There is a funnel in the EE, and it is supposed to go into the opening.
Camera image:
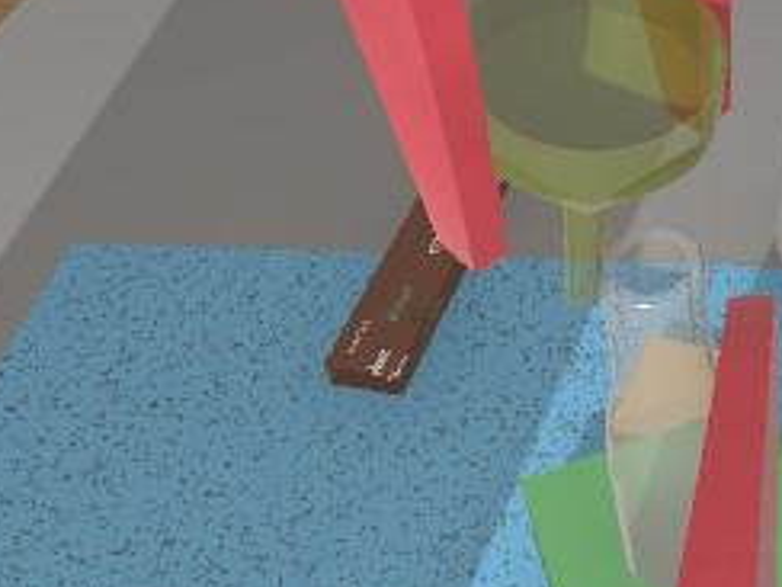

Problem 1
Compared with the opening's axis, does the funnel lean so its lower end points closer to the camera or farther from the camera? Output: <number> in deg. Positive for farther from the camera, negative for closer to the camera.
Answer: 9
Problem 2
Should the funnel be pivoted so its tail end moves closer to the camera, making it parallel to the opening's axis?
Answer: no
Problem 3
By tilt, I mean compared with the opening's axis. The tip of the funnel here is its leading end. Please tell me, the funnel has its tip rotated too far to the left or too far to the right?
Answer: Too far to the left.
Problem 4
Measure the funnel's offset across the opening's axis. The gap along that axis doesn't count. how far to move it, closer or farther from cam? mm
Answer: farther, 6 mm
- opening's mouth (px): (651, 266)
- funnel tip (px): (583, 296)
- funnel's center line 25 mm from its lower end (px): (586, 203)
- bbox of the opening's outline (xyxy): [614, 238, 688, 294]
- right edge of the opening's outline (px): (688, 259)
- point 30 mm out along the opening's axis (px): (634, 136)
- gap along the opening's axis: 3 mm
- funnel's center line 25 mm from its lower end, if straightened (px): (563, 187)
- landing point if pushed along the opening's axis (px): (585, 306)
